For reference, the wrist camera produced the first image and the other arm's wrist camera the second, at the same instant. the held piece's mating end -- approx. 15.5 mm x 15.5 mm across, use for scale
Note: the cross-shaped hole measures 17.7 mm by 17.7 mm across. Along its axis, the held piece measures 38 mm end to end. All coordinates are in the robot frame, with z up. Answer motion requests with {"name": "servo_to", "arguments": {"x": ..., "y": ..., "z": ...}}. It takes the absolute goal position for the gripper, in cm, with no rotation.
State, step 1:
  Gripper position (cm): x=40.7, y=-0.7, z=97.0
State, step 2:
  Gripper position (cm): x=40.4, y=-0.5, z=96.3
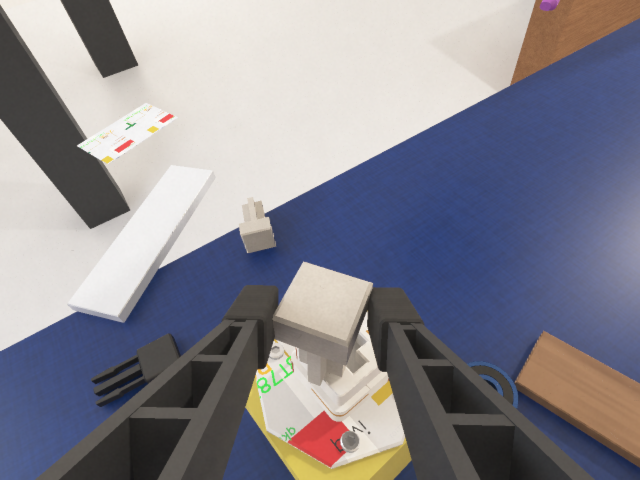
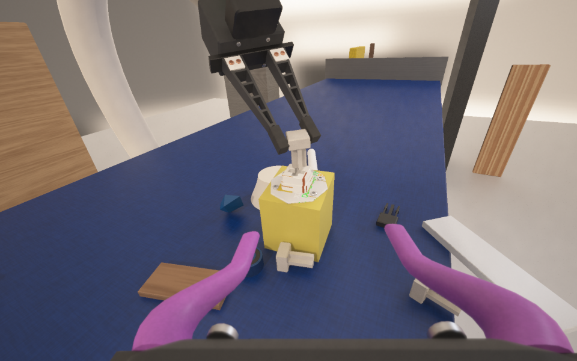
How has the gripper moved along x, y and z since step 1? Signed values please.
x=-0.3, y=0.2, z=-0.7

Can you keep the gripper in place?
{"name": "servo_to", "arguments": {"x": 40.4, "y": -0.5, "z": 96.3}}
